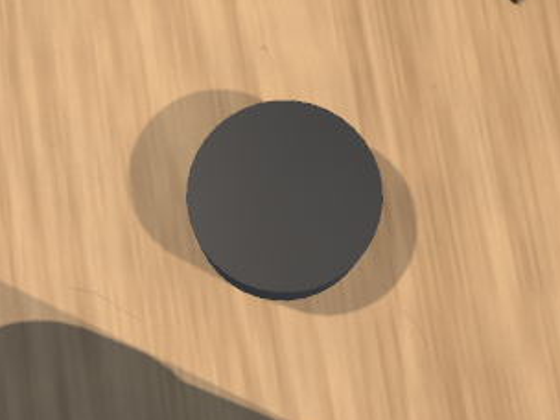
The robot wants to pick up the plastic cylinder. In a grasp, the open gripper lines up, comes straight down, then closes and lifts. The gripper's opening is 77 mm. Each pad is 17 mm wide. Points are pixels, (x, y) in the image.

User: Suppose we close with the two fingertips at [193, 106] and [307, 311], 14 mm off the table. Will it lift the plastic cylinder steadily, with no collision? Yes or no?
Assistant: Yes
